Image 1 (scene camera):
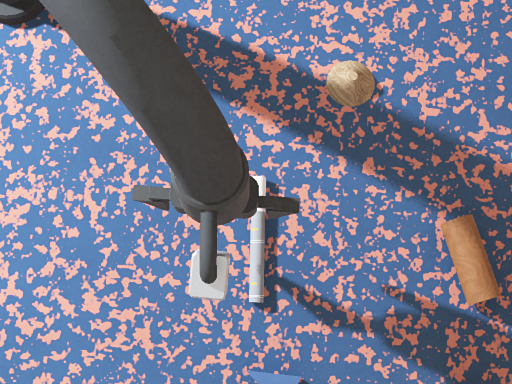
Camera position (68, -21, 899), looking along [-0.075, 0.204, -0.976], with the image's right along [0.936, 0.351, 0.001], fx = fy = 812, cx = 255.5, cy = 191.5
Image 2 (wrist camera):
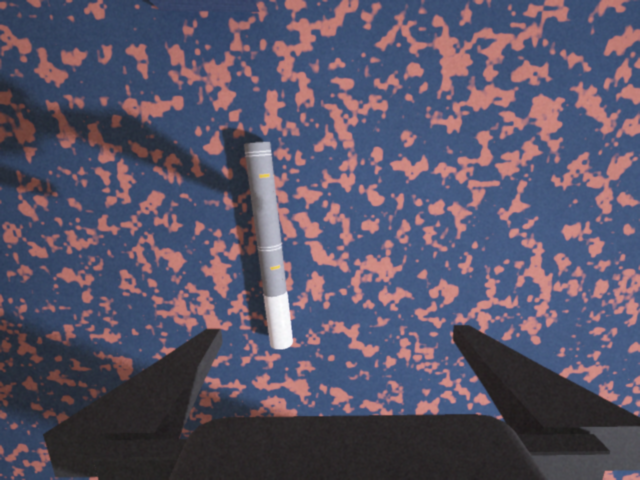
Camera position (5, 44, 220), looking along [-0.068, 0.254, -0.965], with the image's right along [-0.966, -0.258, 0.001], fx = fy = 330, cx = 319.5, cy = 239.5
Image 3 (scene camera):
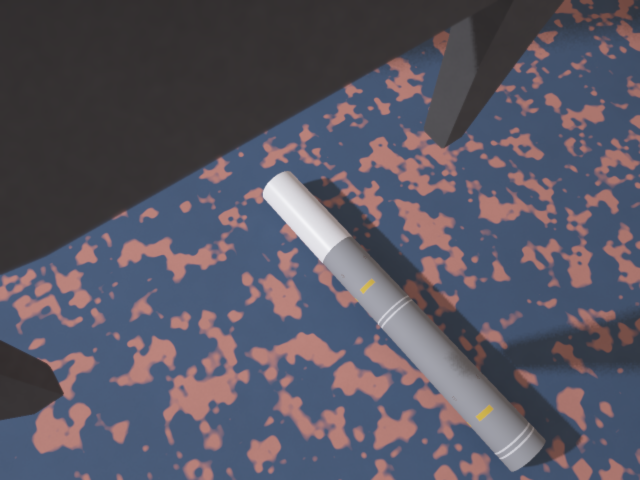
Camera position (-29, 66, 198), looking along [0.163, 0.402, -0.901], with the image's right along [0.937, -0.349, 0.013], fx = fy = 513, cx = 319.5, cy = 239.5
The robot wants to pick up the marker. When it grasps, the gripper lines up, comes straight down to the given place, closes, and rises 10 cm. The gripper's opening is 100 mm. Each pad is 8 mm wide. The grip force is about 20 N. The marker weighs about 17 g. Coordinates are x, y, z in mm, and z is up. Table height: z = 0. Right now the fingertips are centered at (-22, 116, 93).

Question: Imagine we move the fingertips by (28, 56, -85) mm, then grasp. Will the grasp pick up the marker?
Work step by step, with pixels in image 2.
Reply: Open fingertips: (202, 328) and (341, 326)
Their height above the table: 8 mm
Way in: clear.
The fingers overlap it by 8 mm from their tips.
Width at the pads: 15 mm
Once gripped, the pads press on it head-on.
Weight: about 17 g
Center of mass: (270, 251), 58 mm horizontally from the middle of where it's gripped
The pads can hold that.
Answer: Yes.
